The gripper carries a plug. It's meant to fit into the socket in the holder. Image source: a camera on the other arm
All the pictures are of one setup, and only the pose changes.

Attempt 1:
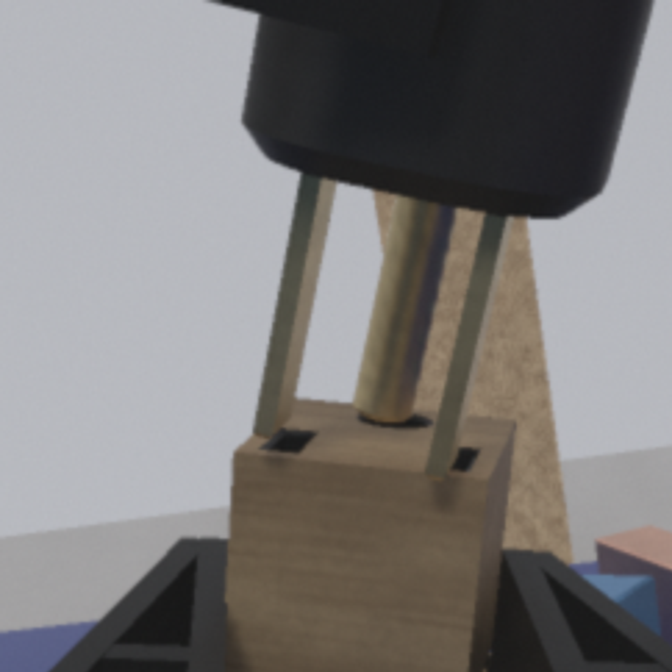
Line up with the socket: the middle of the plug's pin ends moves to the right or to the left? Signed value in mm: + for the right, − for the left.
1.2
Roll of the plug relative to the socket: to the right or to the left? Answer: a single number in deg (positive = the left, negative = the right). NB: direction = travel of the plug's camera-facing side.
0
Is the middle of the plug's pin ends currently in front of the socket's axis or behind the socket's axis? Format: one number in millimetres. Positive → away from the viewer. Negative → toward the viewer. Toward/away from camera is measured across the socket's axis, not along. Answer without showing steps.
-5.2
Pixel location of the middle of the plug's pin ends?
(367, 432)
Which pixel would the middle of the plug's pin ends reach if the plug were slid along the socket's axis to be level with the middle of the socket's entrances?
(366, 449)
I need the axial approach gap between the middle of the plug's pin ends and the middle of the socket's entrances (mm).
1.3 mm

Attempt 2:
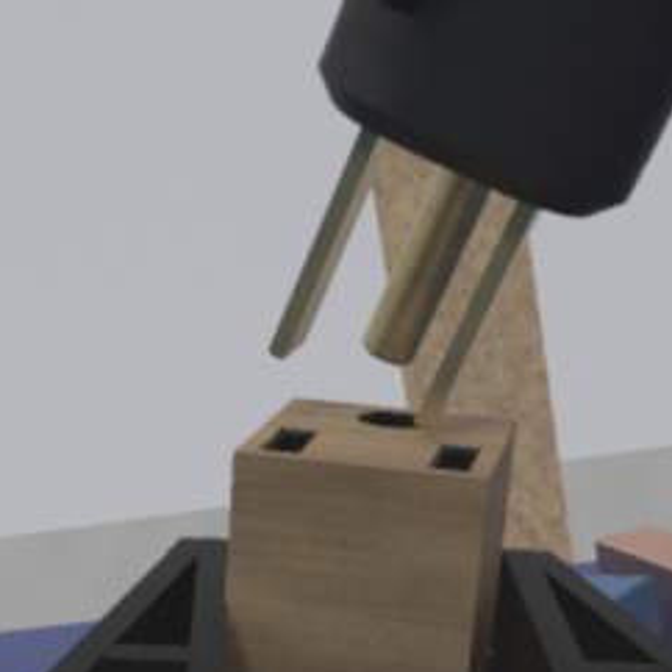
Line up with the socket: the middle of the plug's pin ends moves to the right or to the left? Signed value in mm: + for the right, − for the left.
1.4
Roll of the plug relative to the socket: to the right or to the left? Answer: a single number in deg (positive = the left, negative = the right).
2
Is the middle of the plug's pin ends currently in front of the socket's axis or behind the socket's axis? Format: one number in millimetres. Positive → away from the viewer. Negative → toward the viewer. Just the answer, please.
7.8
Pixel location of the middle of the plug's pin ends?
(370, 370)
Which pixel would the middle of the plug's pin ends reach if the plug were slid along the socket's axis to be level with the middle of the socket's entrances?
(366, 412)
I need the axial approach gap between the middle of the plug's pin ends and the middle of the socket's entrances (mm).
3.5 mm
